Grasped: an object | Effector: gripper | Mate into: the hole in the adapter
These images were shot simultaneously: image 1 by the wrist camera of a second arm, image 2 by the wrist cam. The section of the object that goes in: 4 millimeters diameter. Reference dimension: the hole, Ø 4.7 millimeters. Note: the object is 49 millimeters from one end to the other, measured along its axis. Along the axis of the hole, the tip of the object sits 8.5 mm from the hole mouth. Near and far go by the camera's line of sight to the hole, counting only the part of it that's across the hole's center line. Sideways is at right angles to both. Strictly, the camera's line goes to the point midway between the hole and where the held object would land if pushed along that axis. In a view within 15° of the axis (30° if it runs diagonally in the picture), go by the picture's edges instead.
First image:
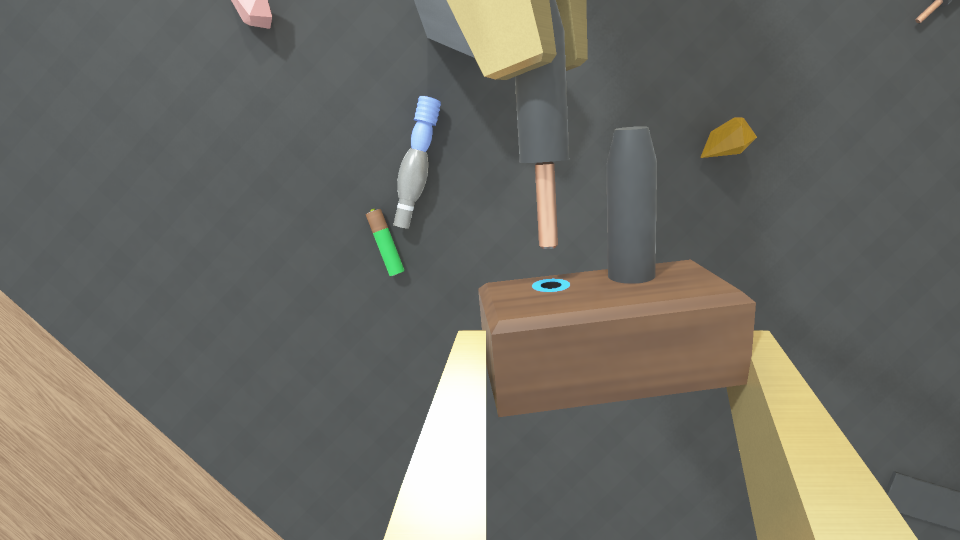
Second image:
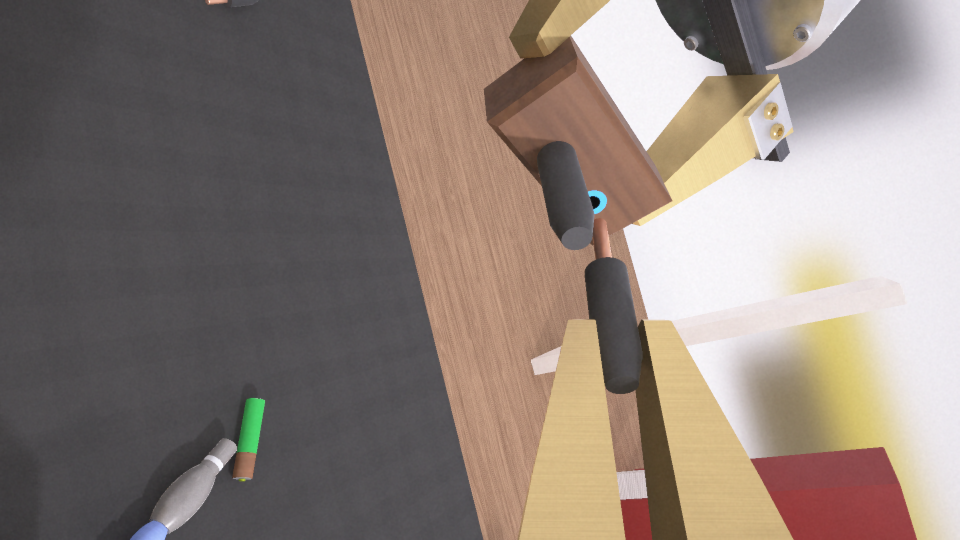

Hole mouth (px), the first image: (551, 285)
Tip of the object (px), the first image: (548, 247)
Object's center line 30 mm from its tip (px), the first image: (541, 100)
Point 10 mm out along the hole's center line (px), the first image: (548, 240)
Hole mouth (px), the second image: (591, 202)
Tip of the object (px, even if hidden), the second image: (598, 222)
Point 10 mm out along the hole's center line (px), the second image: (598, 226)
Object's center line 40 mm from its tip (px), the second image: (616, 347)
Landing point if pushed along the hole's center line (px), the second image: (592, 203)
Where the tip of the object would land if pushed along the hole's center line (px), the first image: (550, 285)
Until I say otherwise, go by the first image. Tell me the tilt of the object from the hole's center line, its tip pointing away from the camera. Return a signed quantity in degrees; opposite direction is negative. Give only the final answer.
-6
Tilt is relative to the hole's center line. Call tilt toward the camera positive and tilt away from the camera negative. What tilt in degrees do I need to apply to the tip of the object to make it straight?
-6°
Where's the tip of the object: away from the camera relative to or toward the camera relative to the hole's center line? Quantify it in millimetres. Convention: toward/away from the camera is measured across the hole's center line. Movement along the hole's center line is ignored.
Toward, 0.2 mm
